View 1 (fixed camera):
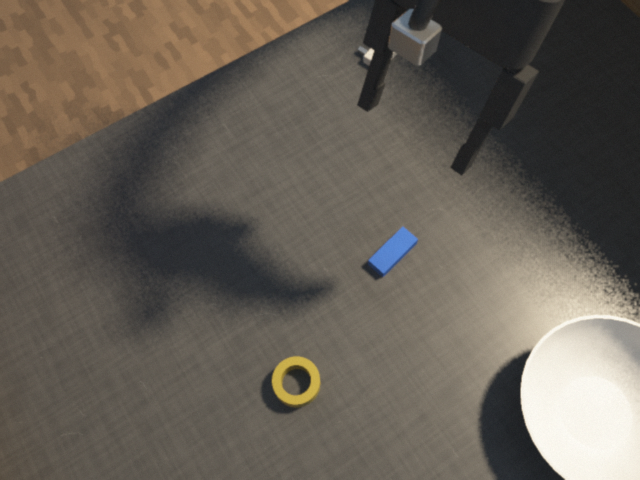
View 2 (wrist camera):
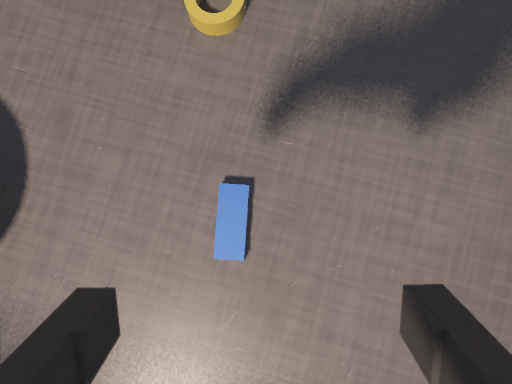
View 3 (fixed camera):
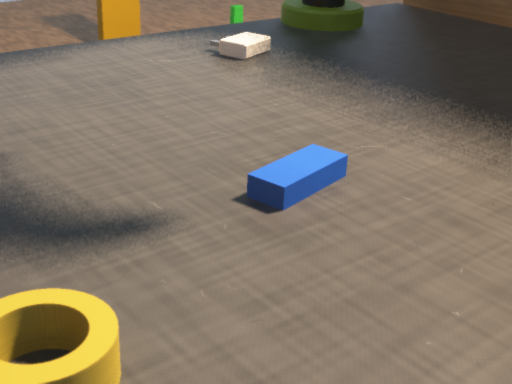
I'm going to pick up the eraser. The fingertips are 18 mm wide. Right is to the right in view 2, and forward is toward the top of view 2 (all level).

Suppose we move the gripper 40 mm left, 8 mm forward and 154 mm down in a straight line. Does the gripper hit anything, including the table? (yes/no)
no
